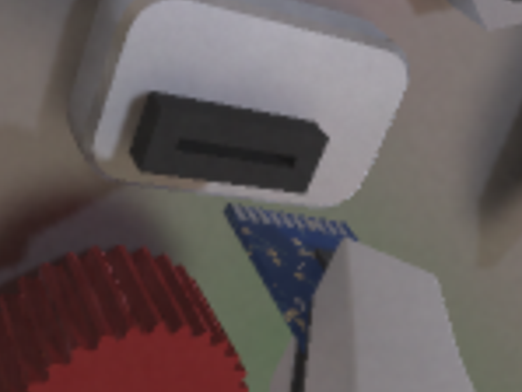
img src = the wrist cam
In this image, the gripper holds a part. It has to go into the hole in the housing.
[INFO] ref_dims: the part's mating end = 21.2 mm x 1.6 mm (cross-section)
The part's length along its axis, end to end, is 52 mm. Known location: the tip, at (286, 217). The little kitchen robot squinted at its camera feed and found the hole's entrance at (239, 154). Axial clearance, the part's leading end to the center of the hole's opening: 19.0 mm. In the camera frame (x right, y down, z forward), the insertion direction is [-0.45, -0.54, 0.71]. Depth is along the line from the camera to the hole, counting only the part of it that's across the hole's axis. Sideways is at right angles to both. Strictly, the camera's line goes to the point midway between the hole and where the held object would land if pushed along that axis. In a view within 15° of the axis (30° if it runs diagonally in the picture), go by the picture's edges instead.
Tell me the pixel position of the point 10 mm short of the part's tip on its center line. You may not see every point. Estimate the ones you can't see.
(313, 258)

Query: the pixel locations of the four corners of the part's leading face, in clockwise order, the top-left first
(226, 202), (345, 222), (340, 230), (222, 211)

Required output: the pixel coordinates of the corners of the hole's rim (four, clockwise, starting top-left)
(180, 138), (297, 157), (292, 168), (175, 150)

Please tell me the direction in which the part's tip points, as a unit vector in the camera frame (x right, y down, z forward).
[-0.42, -0.59, 0.68]

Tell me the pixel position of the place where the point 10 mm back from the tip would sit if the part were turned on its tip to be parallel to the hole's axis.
(315, 255)

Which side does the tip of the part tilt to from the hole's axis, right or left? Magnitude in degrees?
3.0° right

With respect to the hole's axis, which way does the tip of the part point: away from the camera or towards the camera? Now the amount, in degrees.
2.2° towards
